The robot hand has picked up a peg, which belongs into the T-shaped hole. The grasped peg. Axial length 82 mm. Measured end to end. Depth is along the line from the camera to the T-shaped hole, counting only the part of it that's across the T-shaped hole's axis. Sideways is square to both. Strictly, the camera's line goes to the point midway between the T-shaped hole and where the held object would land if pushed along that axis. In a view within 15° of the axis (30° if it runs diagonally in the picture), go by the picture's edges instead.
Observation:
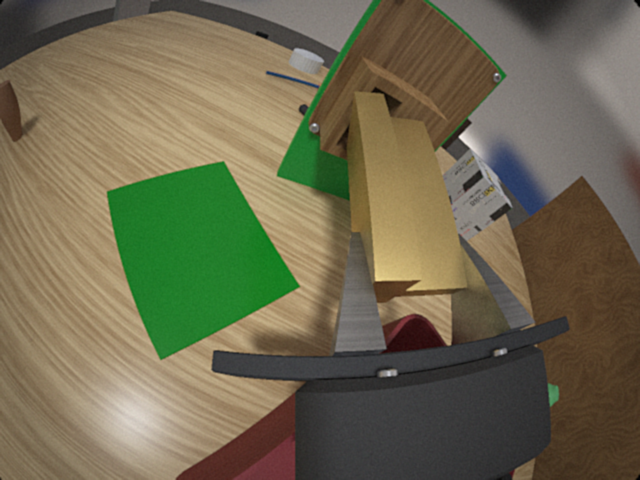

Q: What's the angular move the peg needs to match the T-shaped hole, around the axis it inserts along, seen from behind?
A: 25 degrees clockwise
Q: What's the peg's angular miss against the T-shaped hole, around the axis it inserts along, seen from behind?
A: 25 degrees counterclockwise
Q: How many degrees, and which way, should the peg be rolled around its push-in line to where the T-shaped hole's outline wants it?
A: 25° clockwise.
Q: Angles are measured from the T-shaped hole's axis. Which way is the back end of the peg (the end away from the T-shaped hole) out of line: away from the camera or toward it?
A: Away from the camera
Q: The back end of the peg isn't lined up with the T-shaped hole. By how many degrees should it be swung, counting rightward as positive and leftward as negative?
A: +6°
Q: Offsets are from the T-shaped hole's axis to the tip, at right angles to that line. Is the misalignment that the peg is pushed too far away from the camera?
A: No
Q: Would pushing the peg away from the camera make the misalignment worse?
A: No
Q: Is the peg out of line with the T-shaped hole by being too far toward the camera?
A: Yes
